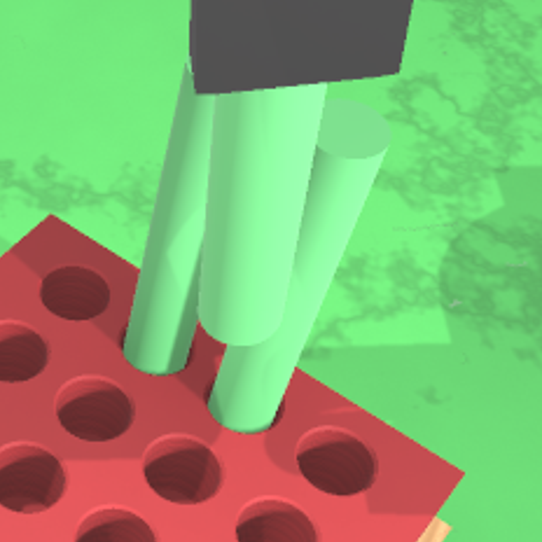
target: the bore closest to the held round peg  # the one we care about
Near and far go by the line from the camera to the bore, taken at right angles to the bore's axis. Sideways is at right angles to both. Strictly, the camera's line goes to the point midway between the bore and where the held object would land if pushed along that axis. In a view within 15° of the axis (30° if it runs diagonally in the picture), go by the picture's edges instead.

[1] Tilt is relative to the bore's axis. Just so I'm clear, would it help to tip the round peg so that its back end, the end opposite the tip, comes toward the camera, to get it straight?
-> No
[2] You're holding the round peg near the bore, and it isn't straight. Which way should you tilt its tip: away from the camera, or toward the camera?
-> toward
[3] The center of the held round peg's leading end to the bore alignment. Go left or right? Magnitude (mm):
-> 1 mm left
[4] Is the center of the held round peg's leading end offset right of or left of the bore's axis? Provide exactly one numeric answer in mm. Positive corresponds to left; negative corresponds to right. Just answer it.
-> -1
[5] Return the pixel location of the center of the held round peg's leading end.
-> (240, 310)
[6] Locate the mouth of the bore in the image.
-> (182, 468)
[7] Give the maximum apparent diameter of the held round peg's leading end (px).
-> 85
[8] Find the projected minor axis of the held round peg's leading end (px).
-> 69
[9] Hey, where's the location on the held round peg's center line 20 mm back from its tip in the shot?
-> (251, 229)
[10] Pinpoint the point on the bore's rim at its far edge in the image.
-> (193, 438)
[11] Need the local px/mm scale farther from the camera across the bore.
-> 4.4
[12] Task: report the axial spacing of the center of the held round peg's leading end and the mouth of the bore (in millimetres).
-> 46
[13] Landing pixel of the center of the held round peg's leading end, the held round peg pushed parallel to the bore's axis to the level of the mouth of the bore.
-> (186, 469)
